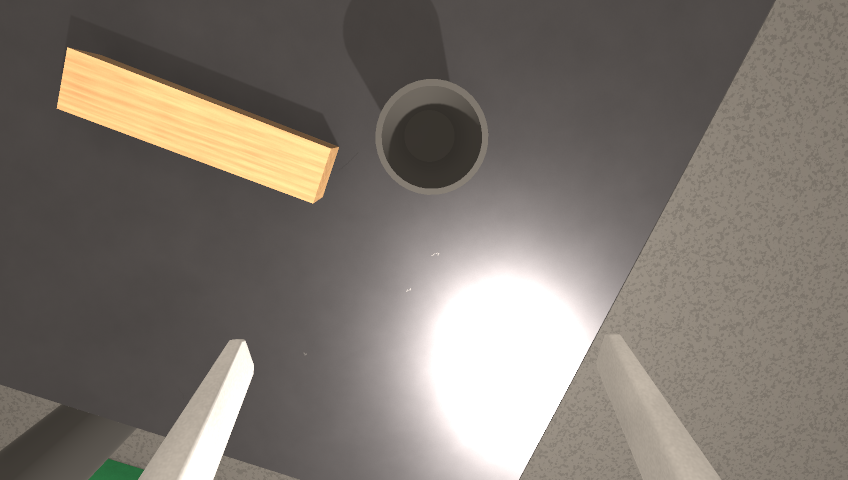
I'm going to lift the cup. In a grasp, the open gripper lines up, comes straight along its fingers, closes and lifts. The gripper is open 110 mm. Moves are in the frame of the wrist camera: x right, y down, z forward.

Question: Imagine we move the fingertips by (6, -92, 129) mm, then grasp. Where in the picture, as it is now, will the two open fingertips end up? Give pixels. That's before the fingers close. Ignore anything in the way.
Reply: (344, 147) and (525, 144)

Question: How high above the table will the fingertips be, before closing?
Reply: 65 mm

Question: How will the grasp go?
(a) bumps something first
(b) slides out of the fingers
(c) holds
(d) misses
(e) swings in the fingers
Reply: c
